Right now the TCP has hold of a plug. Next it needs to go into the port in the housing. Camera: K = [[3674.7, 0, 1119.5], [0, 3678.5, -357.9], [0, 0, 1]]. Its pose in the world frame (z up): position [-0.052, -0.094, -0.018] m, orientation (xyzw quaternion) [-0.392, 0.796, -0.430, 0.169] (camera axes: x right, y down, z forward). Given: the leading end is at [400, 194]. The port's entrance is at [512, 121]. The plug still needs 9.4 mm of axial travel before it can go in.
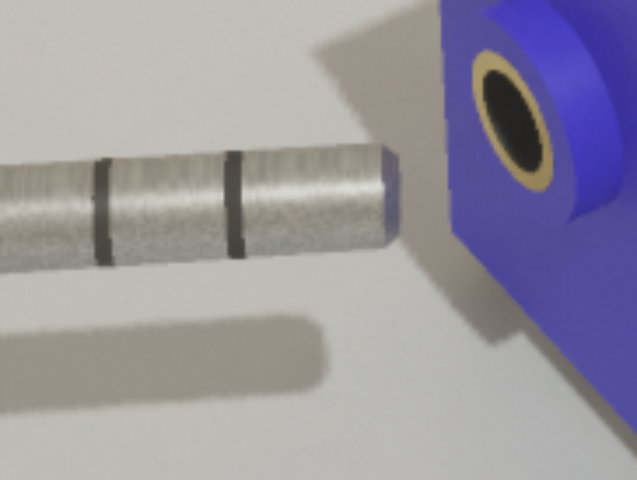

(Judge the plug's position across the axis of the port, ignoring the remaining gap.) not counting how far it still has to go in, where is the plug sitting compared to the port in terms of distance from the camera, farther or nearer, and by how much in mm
nearer, 2.5 mm

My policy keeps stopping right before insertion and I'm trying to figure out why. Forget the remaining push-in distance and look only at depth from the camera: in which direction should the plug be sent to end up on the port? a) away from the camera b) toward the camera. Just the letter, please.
a

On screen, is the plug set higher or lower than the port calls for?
lower

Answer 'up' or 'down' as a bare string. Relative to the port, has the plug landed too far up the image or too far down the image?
down

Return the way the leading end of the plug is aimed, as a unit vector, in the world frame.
[-0.50, -0.87, -0.01]

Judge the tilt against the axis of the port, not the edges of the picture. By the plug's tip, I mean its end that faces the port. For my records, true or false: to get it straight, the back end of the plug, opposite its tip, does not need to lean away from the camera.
True

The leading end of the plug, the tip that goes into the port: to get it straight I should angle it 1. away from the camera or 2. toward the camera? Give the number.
1

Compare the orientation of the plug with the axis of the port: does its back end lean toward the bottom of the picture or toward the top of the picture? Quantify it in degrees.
22° up

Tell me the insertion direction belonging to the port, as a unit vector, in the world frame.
[0.00, -1.00, 0.00]

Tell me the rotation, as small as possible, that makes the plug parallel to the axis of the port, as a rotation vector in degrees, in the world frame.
[0, 0, 30]

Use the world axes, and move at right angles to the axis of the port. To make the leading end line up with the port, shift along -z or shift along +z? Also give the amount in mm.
1.0 mm -z

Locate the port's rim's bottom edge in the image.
[535, 172]

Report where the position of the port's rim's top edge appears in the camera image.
[490, 70]

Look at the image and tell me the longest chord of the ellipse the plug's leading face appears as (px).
75

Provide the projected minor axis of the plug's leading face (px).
1

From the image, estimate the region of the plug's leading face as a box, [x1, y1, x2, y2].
[398, 157, 401, 231]

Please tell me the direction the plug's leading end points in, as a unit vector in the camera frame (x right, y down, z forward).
[0.98, -0.04, 0.18]
